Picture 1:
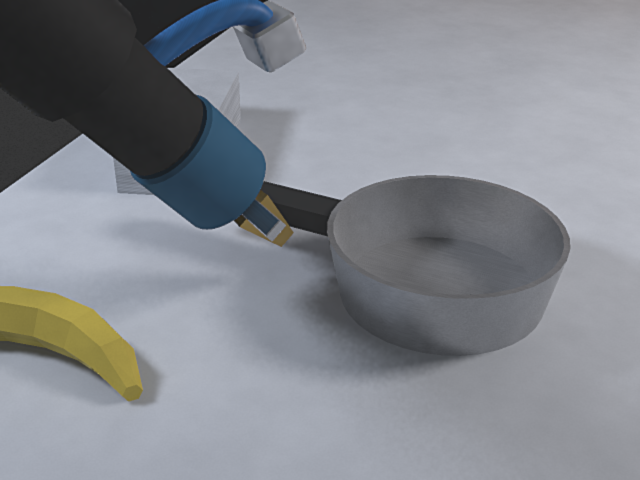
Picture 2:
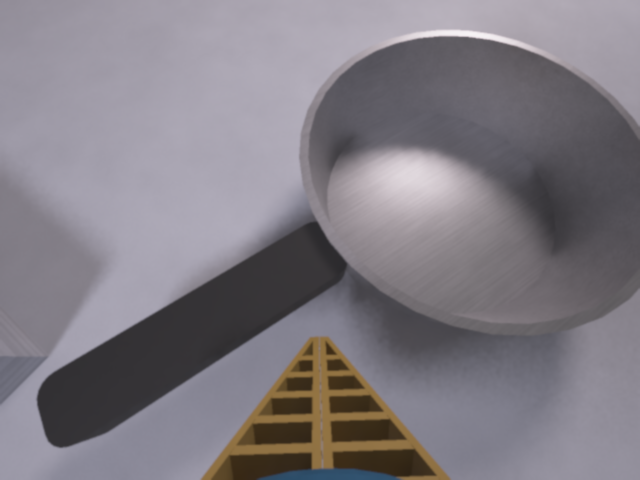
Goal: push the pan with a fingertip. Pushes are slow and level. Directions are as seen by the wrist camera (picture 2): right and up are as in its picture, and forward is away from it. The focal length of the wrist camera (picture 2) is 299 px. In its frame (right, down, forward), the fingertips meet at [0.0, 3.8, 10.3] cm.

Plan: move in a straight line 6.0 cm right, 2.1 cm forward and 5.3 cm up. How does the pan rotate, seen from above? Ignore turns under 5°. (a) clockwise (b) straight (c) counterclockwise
c

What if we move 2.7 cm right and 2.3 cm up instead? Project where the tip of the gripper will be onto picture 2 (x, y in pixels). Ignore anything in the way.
[397, 283]

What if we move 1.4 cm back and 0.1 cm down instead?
[319, 370]
